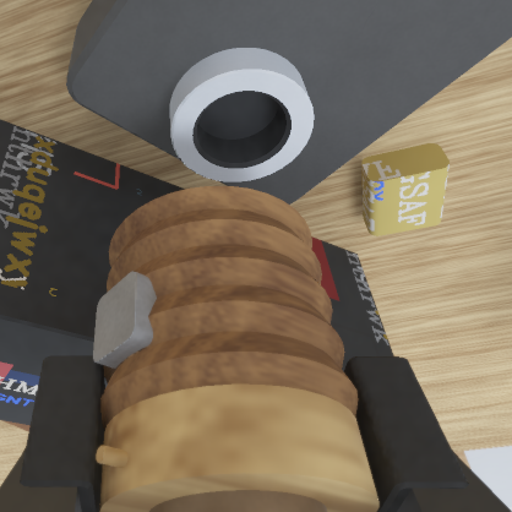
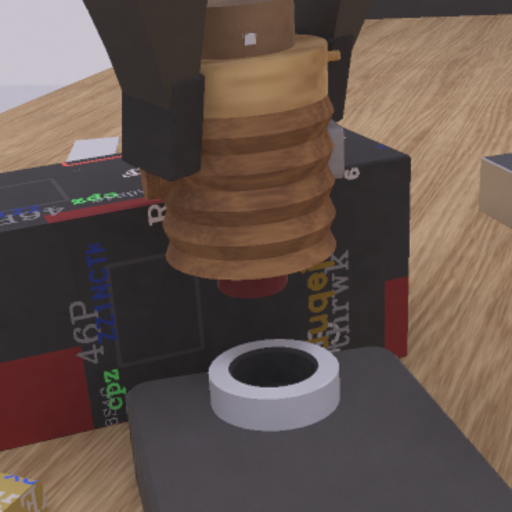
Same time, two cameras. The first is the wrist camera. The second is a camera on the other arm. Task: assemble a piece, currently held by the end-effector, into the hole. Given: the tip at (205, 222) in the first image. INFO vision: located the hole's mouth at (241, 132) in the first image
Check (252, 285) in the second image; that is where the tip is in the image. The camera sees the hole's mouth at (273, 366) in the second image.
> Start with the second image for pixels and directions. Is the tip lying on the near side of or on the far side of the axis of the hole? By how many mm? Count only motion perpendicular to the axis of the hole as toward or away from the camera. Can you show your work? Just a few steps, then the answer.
The second image: tip at (252, 285), hole at (273, 366)
The first image: tip at (205, 222), hole at (241, 132)
Let g be the gap along the axis, d the offset away from the second image's camera, and s the offset to the right in the second image
s ≈ -3.6 mm
In the second image it looks 18.9 mm out along the axis: 0.89 g + 0.45 d = 18.9
In the first image it looks -10.6 mm across the axis (right is positive): -0.9 d - 0.44 s = -10.6
Solving: g = 14.4 mm, d = 13.5 mm
Answer: Far side, 13.5 mm
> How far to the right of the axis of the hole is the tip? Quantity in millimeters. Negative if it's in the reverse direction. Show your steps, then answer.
Tip at (252, 285), hole at (273, 366)
Gap along the axis ≈ 14.4 mm
Pushed straight in, it lands at (256, 341)
Its miss has a component of 15.7 px left
Scale that way ≈ 4.35 px/mm
Offset = 15.7 / 4.35 = 3.6 mm
Answer: -3.6
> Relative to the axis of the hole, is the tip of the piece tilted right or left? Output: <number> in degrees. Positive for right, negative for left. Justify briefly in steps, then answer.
Tip at (252, 285)
50 mm back along its center line: (238, 59)
If it were straight, that would be at (238, 59)
The difference has a component of 0.0 px left
At about 4.86 px/mm, that's 0.0 / 4.86 = 0.0 mm
Its tail end leans asin(0.0 / 50) = 0° that way
Answer: 0
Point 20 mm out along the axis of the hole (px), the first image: (255, 202)
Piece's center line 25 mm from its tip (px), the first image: (216, 332)
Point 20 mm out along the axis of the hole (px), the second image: (268, 283)
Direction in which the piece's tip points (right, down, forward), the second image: [0.09, 0.88, 0.46]
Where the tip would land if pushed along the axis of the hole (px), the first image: (200, 174)
